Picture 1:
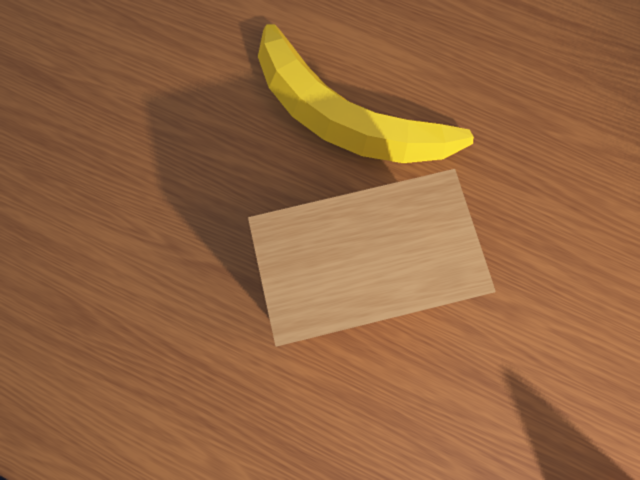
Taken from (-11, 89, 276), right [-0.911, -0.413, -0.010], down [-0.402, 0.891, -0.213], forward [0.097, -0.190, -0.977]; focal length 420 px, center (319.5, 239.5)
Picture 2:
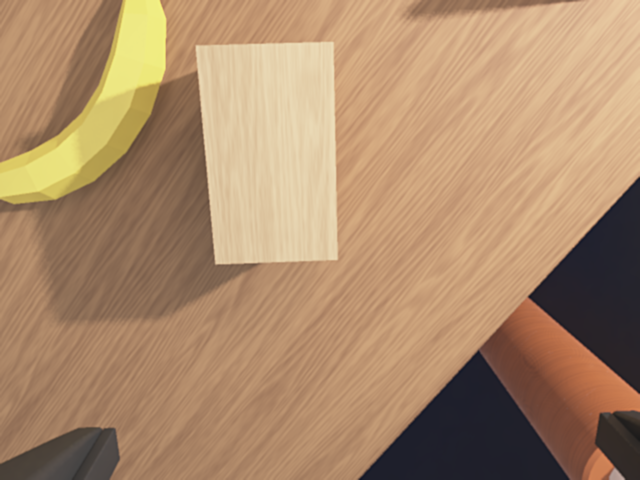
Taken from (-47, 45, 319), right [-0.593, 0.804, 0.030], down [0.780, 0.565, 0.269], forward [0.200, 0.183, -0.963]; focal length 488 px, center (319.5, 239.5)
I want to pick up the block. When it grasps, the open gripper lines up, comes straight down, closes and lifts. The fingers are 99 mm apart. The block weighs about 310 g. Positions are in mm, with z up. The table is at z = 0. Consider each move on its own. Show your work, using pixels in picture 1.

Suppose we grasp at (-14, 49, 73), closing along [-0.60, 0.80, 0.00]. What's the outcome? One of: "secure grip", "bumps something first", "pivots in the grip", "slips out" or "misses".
Open fingertips: (341, 165) and (388, 360)
Their height above the table: 73 mm
Way in: clear.
The fingers overlap it by 6 mm from their tips.
Width at the pads: 62 mm
Once gripped, the pads press on it head-on.
Weight: about 310 g
Center of mass: (361, 266), 3 mm horizontally from the middle of where it's gripped
The pads can hold that.
Answer: secure grip

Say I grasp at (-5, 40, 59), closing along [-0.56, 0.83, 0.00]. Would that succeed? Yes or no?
Open fingertips: (334, 154) and (370, 334)
Their height above the table: 59 mm
Way in: clear.
The fingers overlap it by 20 mm from their tips.
Width at the pads: 62 mm
Once gripped, the pads press on it head-on.
Weight: about 310 g
Center of mass: (361, 266), 5 mm horizontally from the middle of where it's gripped
The pads can hold that.
Answer: Yes
